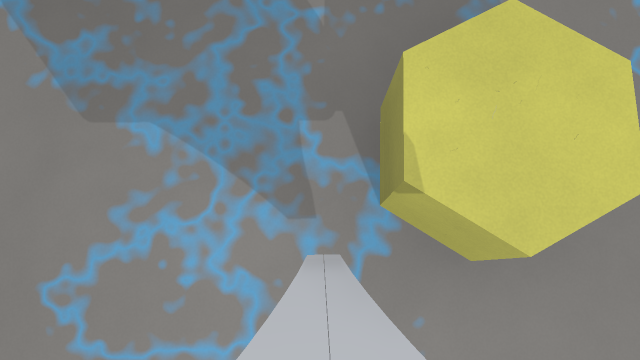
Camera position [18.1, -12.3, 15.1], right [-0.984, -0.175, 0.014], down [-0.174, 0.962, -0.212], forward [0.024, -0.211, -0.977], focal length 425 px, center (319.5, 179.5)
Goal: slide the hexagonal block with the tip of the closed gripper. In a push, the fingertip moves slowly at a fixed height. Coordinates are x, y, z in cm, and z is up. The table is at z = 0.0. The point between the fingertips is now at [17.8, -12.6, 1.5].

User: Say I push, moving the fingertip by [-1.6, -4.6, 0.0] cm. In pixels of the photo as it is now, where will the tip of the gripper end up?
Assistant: [395, 131]

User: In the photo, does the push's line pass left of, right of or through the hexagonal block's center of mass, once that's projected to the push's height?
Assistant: Left of it

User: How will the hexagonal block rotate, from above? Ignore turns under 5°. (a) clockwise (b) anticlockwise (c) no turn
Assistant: a
